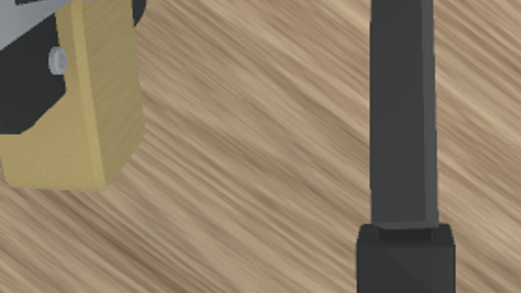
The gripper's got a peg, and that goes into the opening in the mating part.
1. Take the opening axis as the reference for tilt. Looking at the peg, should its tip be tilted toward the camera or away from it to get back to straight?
away
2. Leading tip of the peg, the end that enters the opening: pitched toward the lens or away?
Toward the lens
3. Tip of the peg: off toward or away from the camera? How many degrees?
Toward, 21°
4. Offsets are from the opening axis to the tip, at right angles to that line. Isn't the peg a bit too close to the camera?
Yes
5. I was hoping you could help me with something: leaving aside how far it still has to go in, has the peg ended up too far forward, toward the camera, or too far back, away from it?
forward
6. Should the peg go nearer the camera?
No
